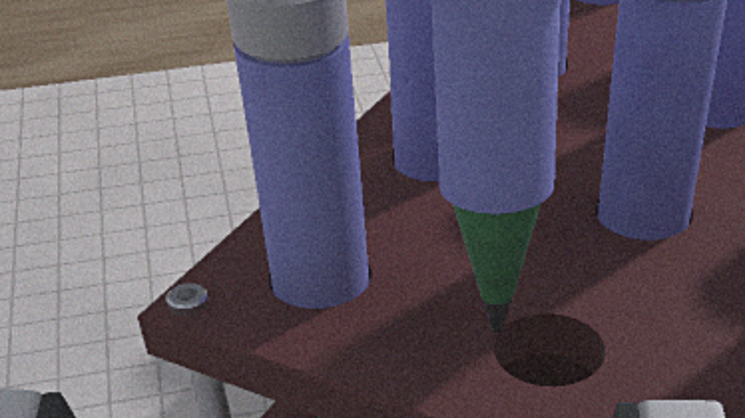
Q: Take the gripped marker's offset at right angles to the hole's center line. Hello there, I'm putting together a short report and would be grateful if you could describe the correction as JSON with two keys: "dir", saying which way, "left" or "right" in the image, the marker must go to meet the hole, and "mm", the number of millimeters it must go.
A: {"dir": "right", "mm": 8}
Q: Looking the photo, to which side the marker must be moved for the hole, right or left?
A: Right
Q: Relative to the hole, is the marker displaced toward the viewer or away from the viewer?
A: Away from the viewer
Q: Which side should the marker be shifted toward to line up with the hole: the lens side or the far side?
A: the lens side
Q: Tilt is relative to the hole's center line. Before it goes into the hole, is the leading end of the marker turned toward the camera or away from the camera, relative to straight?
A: toward
